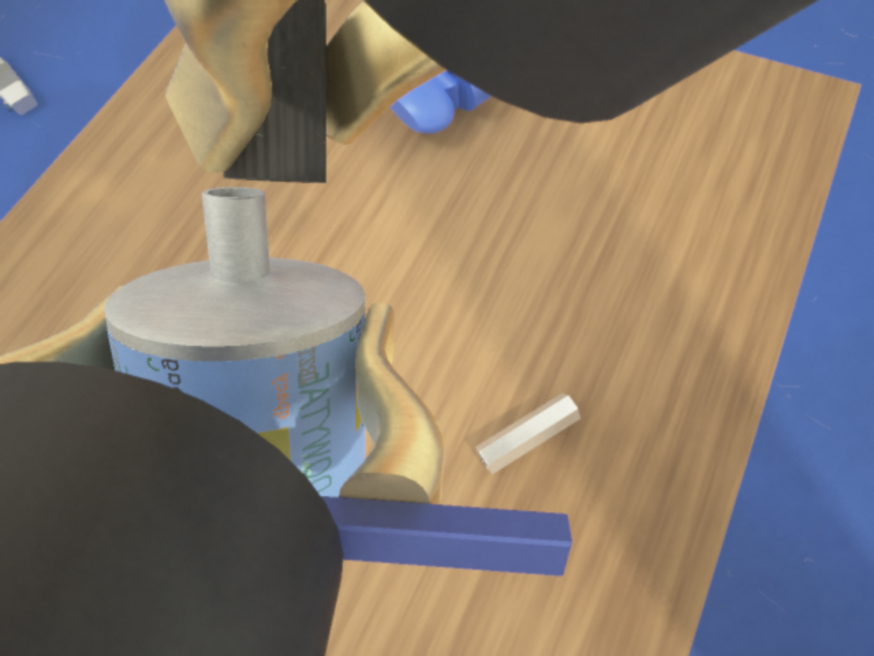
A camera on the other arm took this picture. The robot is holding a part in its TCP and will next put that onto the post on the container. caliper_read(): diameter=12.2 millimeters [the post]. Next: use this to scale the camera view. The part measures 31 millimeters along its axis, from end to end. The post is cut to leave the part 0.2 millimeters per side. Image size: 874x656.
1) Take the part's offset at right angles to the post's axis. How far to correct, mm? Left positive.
8 mm

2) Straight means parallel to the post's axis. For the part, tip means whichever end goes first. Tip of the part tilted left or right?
Left

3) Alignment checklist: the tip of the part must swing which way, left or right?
right

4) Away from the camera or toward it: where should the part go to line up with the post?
Away from it

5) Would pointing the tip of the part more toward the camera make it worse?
Yes
